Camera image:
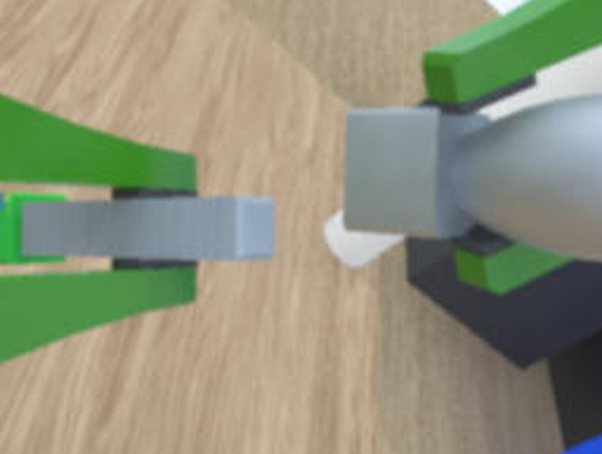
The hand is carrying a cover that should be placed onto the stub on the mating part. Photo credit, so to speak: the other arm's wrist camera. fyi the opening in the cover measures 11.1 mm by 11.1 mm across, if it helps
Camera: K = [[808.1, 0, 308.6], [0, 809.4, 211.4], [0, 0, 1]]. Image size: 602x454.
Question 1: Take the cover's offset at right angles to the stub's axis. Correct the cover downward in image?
Yes

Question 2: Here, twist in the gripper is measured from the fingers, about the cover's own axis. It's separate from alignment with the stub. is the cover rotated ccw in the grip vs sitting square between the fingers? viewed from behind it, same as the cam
no

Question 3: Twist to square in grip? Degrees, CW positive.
-23°

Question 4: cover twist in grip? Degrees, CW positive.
+23°

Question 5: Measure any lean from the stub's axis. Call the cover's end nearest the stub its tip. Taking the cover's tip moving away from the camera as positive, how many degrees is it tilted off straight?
3°

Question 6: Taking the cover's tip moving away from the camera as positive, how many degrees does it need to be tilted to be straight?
-3°

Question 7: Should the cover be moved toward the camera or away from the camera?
toward the camera

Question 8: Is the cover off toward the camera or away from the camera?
away from the camera

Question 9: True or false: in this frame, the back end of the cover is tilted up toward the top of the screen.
False

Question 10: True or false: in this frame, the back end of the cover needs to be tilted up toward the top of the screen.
True
